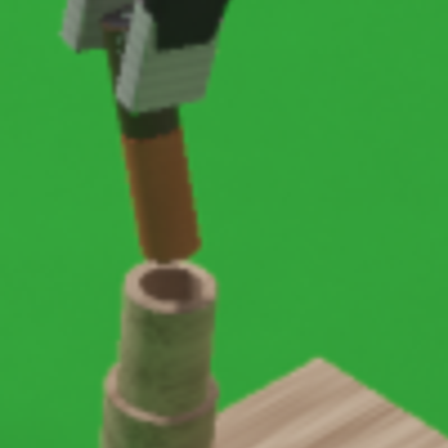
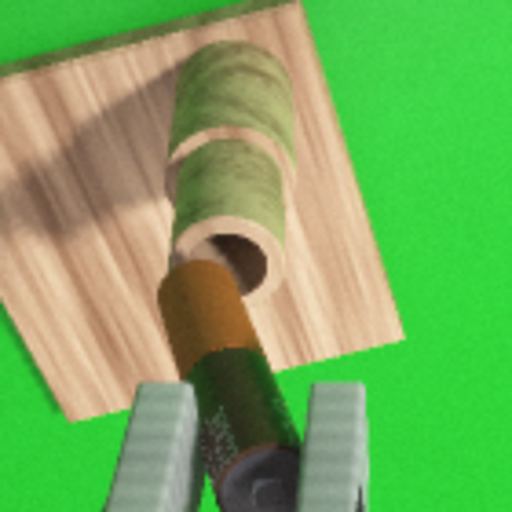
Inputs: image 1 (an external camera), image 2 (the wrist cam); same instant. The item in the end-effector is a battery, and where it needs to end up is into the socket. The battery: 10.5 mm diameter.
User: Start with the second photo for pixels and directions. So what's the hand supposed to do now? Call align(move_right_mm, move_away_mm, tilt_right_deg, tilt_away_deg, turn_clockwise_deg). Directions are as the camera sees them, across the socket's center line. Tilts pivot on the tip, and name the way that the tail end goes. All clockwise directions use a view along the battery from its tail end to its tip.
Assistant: align(3.9, 2.5, -11, 9, 0)

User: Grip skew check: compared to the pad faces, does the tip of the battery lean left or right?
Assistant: Left

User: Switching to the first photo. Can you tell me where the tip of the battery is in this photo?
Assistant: [171, 250]

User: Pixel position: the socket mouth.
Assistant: [171, 284]

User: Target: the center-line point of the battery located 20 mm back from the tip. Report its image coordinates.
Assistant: [153, 146]

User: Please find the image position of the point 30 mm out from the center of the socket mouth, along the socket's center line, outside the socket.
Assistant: [184, 139]

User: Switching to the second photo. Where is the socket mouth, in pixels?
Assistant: [227, 266]

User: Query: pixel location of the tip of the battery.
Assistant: [196, 293]

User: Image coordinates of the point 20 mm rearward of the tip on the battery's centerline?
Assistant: [223, 369]

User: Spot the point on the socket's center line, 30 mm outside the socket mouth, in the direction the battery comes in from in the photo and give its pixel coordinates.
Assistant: [221, 407]

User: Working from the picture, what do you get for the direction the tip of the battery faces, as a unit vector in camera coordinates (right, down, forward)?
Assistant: [-0.33, -0.43, 0.84]

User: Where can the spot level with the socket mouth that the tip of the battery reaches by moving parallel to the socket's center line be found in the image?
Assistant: [199, 250]

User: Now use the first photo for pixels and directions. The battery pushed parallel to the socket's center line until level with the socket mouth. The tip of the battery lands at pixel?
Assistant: [167, 299]

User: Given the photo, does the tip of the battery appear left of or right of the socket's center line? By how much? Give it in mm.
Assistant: 0.5 mm left
